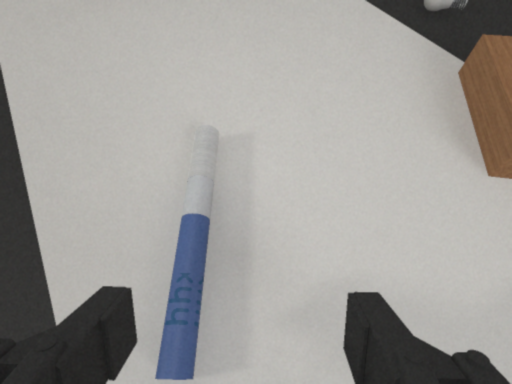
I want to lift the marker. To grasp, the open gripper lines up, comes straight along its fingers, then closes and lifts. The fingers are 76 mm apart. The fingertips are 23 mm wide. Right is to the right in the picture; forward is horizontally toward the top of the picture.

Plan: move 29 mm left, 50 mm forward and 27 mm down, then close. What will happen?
It's held firmly, and lifts cleanly.

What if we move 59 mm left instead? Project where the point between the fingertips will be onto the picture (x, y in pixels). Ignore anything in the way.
[78, 317]

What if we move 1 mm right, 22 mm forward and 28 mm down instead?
[246, 276]
